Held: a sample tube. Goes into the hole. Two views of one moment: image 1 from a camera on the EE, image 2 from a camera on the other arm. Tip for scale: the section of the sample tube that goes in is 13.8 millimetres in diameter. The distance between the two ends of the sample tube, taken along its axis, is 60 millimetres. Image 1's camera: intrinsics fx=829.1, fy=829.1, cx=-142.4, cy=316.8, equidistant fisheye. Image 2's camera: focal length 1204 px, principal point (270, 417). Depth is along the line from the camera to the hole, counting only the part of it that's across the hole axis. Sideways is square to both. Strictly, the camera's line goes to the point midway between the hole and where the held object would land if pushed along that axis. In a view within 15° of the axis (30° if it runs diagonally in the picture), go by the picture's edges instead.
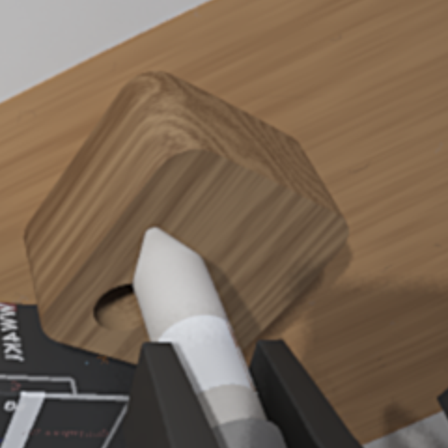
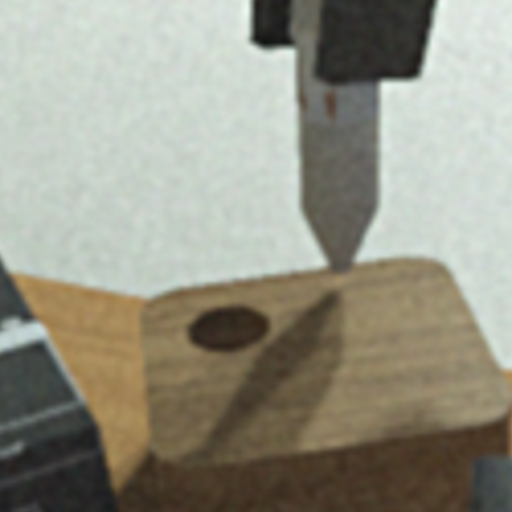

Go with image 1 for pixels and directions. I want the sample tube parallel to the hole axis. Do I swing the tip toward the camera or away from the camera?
toward
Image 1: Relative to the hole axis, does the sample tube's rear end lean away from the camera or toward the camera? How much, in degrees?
toward, 4 degrees
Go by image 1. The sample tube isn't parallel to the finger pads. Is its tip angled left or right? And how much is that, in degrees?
right, 1 degree
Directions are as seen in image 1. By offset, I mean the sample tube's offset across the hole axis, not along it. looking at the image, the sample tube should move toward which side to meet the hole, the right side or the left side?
the left side
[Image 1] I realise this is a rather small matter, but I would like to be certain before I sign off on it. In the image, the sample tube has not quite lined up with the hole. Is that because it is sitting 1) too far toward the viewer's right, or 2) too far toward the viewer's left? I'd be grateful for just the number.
1
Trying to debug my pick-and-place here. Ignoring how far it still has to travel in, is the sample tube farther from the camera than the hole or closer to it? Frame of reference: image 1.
Closer
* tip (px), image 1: (153, 234)
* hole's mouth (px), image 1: (126, 307)
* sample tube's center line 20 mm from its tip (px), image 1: (180, 306)
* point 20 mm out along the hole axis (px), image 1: (147, 381)
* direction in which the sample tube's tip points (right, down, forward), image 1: [0.02, -0.69, 0.72]
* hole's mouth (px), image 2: (228, 328)
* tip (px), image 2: (340, 270)
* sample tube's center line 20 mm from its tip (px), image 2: (339, 164)
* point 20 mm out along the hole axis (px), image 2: (215, 224)
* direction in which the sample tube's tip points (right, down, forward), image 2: [0.04, 0.83, 0.56]
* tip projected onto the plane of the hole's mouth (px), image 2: (341, 284)
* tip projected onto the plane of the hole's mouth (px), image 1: (150, 225)
